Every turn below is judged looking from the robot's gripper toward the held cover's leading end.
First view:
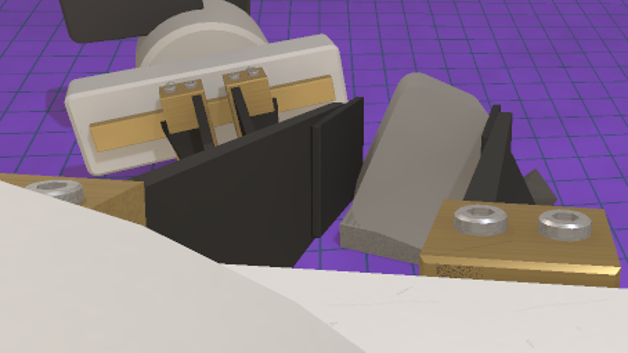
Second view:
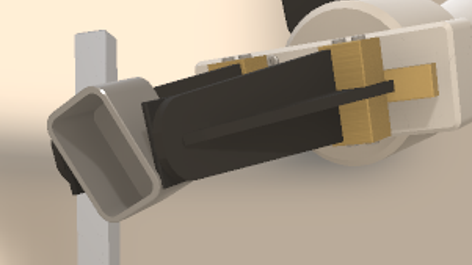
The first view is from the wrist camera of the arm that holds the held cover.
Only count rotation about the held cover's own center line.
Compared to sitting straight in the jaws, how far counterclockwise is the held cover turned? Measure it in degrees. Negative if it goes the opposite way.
-22
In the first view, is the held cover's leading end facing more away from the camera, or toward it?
away
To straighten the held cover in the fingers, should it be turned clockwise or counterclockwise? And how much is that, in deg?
22 degrees counterclockwise
